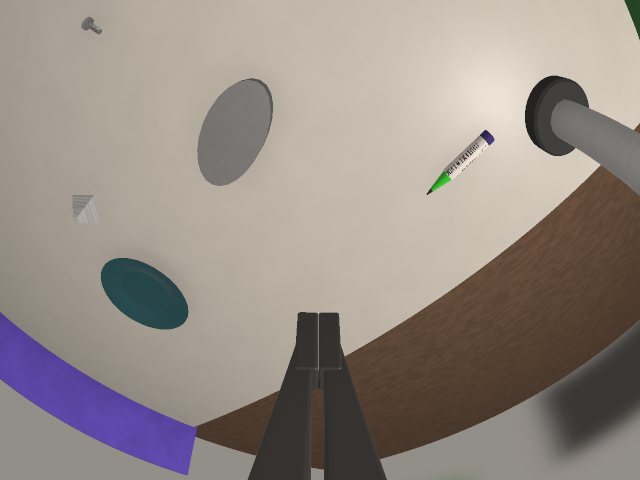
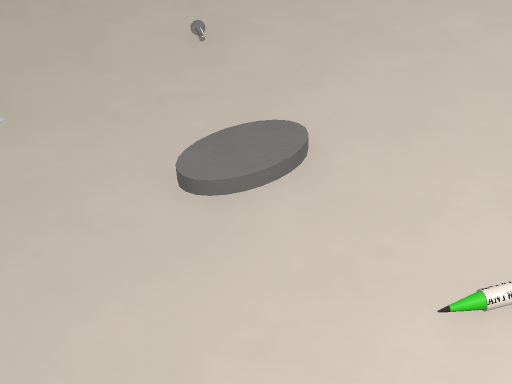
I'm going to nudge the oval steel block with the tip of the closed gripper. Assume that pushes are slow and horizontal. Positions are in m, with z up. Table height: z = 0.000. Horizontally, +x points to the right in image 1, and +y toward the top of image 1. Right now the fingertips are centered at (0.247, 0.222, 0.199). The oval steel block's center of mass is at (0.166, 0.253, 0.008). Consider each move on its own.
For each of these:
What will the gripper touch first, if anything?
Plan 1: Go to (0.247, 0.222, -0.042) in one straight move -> The table
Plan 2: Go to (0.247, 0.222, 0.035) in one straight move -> Nothing
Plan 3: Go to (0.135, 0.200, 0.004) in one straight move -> The oval steel block
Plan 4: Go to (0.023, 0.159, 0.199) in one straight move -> Nothing
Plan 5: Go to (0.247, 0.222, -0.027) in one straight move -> The table
